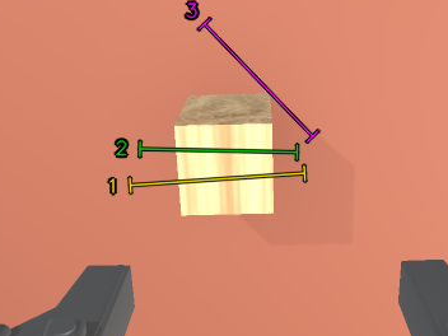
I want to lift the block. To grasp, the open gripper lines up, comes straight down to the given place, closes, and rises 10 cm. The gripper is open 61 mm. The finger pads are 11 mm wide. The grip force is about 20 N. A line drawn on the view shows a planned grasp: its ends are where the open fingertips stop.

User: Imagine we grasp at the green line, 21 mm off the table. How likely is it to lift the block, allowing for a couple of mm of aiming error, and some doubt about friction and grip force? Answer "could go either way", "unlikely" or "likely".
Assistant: likely
